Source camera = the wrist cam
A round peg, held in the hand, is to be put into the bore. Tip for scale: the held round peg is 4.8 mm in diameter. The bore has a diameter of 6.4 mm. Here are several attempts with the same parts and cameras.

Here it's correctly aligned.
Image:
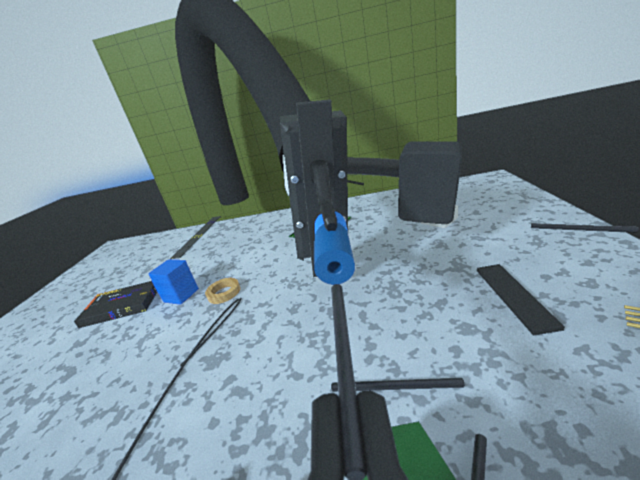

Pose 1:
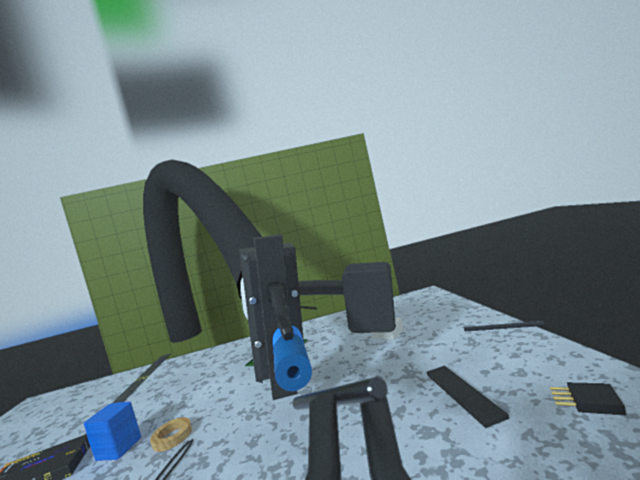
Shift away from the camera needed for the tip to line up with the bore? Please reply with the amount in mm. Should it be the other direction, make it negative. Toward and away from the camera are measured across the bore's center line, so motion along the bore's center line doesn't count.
1.9

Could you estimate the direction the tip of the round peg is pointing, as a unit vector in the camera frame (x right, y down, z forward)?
[-0.31, 0.48, 0.82]

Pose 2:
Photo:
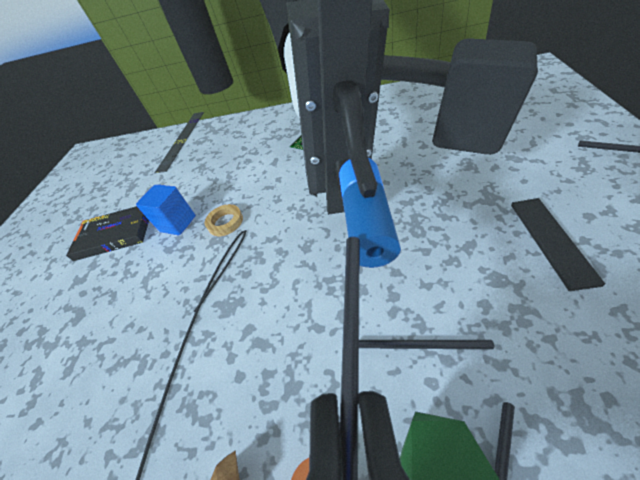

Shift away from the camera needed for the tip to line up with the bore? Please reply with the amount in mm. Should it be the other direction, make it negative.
10.3

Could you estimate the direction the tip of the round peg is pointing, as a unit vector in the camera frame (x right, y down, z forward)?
[0.08, -0.84, 0.54]

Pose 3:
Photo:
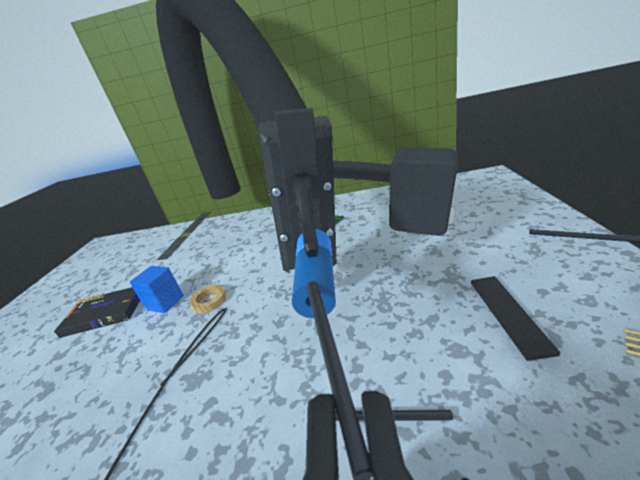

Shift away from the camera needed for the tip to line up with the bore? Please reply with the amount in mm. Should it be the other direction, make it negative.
8.9

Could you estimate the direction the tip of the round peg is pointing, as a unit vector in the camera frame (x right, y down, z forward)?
[-0.18, -0.46, 0.87]
